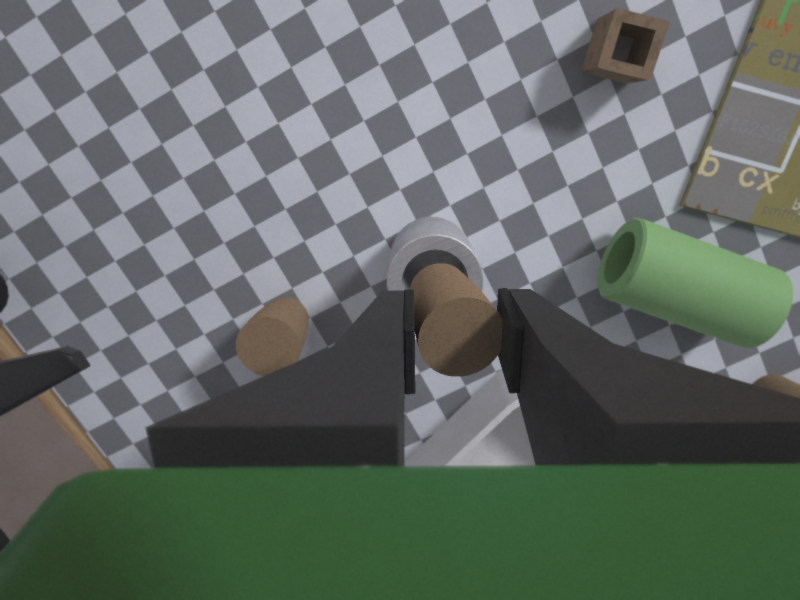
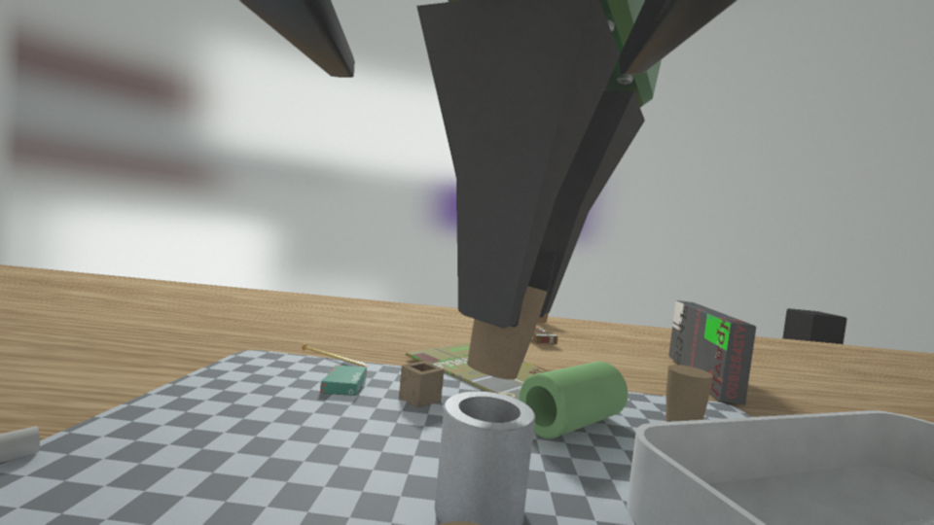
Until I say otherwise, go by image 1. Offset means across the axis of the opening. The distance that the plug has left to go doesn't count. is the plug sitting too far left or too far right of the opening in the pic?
too far right
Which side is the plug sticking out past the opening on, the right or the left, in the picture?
right
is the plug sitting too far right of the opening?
yes
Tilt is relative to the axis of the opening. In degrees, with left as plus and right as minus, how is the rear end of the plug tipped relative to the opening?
-7°
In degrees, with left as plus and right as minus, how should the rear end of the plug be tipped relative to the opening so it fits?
+7°
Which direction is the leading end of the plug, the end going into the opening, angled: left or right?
left
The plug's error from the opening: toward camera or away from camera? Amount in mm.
Toward camera, 0.8 mm.
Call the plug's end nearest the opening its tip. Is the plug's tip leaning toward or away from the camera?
It's leaning toward the camera.
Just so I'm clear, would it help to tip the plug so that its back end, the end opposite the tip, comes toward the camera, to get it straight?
Yes
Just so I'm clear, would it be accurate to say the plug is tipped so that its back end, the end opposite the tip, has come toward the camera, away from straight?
No
